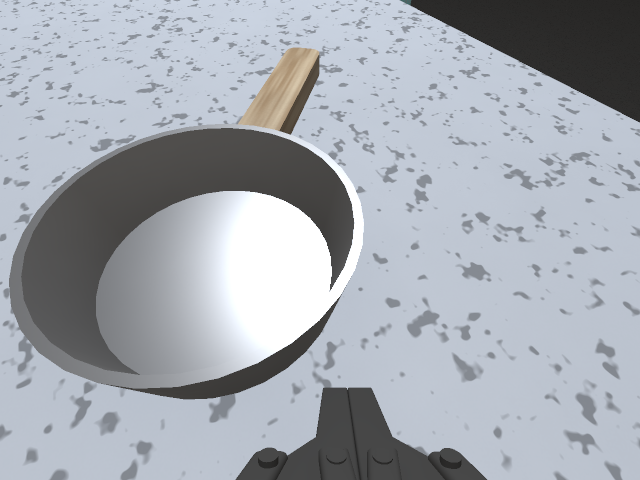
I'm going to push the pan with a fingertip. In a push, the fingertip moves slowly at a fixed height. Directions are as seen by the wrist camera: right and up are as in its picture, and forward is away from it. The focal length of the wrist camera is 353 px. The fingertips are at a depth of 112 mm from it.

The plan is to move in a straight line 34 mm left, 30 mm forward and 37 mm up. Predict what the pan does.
It slides along with almost no turn.
